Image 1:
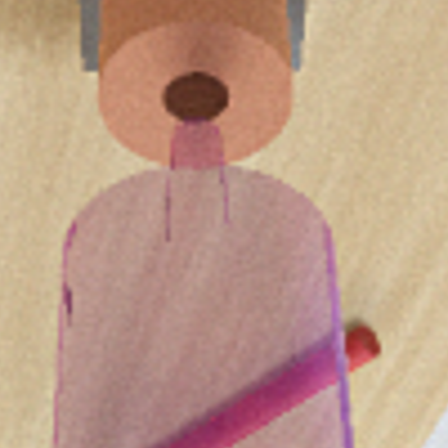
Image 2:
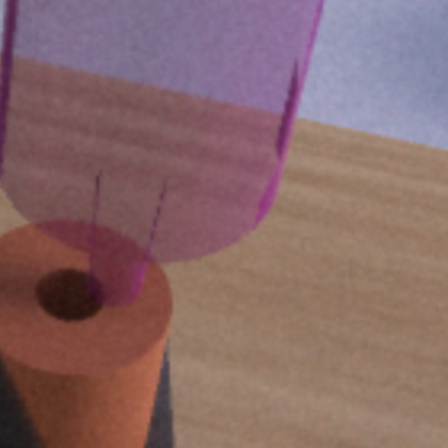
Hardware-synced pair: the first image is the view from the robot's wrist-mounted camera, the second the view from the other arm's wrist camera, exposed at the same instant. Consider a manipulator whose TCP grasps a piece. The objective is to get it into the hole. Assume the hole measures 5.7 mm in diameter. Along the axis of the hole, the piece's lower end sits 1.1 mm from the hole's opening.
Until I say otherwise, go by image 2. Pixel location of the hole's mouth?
(70, 294)
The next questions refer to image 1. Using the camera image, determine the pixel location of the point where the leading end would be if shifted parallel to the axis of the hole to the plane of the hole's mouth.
(195, 127)
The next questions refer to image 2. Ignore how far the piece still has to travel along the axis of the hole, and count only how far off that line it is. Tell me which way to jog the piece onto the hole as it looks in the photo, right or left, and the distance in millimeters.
Left, 3.3 millimeters
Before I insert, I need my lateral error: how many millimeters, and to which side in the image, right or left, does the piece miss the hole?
3.3 mm, right
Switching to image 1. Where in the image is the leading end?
(196, 136)
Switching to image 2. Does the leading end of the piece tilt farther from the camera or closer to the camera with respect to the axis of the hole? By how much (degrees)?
0°
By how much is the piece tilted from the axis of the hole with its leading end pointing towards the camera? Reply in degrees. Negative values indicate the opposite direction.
0
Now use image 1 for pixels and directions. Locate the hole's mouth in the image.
(195, 97)
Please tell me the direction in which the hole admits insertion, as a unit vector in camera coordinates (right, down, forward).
[-0.03, -0.83, 0.55]
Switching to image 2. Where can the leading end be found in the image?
(113, 286)
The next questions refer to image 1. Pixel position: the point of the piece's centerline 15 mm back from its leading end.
(198, 263)
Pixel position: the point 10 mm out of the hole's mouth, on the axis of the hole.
(197, 178)
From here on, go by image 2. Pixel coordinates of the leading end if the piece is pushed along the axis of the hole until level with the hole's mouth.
(111, 296)
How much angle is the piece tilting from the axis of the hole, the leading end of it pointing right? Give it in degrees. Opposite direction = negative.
0
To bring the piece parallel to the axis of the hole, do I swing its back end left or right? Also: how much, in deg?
0°
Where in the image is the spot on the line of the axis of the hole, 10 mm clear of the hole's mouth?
(82, 209)
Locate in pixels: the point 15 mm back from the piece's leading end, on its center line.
(135, 155)
